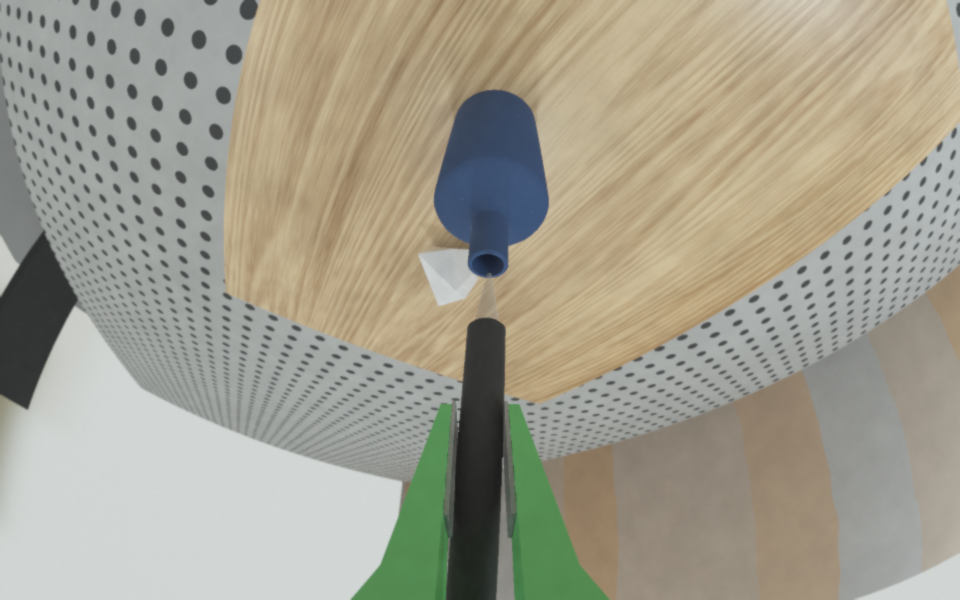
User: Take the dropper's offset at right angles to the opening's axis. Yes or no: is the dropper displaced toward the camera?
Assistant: Yes
